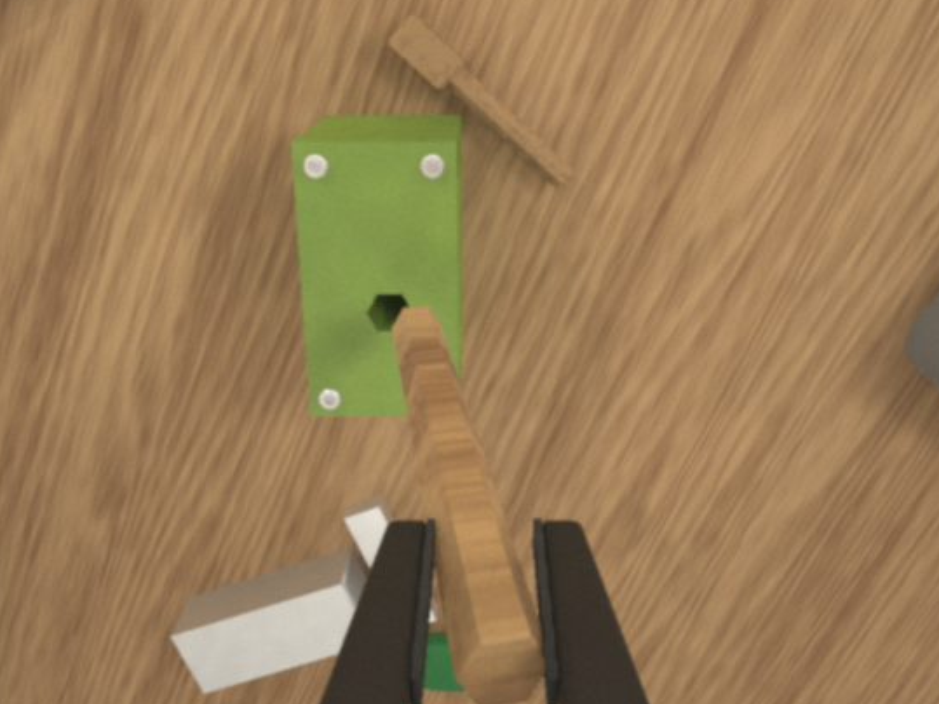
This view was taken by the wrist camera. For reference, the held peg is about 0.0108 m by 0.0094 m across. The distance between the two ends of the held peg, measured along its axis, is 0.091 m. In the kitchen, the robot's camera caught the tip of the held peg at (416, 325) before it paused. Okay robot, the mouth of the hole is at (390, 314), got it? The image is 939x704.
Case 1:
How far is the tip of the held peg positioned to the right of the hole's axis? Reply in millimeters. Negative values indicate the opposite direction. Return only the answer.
6.5
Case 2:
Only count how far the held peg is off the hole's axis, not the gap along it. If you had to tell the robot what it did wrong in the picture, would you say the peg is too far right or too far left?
I'd say it's too far right.
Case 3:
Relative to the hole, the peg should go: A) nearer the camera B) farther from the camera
B
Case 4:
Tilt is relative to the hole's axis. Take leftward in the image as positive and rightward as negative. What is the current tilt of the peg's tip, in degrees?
11°
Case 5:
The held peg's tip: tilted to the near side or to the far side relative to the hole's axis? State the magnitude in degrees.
3 deg to the far side
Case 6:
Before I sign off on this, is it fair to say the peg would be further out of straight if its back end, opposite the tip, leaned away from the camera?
No
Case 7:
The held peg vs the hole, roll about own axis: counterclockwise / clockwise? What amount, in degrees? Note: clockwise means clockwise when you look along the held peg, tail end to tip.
0 deg
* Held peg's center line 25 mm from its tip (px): (430, 379)
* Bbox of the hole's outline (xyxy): [367, 295, 412, 332]
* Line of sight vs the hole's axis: 25 deg
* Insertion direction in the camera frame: [0.00, -0.27, 0.96]
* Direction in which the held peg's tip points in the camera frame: [-0.19, -0.26, 0.95]
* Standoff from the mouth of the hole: 15.7 mm
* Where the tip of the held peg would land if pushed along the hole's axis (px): (421, 297)
